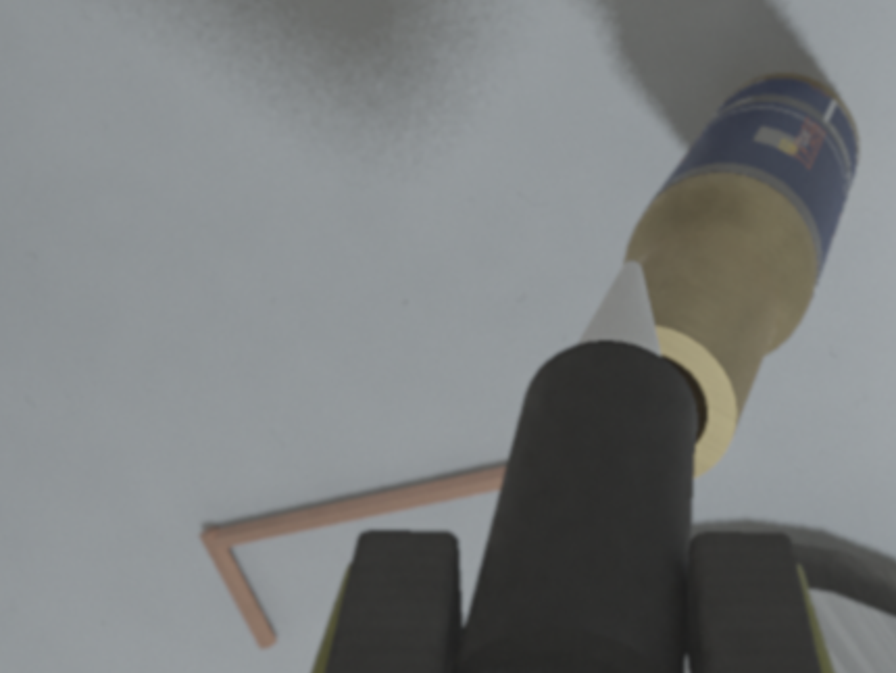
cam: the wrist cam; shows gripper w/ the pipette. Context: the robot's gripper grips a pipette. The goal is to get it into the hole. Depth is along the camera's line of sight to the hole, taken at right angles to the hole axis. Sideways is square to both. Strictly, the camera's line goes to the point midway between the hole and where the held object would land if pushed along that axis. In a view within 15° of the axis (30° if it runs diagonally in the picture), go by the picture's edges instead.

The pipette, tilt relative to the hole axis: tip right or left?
left

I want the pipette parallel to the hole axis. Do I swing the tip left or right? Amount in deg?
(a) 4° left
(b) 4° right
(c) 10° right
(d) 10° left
c

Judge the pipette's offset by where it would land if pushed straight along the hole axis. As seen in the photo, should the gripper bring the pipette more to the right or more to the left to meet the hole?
It should bring it more to the right.

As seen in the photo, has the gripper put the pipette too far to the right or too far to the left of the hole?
It has put it too far to the left.

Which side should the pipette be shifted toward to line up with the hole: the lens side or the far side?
the far side

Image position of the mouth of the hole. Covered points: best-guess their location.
(648, 408)

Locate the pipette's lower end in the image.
(631, 271)

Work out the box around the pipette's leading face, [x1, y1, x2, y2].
[620, 261, 641, 280]

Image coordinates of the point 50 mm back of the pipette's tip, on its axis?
(588, 551)

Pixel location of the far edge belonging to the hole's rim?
(620, 453)

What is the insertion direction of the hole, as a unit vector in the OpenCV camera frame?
[0.26, -0.51, 0.82]

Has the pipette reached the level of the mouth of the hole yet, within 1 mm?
yes

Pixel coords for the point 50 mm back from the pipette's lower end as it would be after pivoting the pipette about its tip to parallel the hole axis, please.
(470, 509)

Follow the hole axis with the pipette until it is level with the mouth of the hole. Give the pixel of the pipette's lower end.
(632, 269)
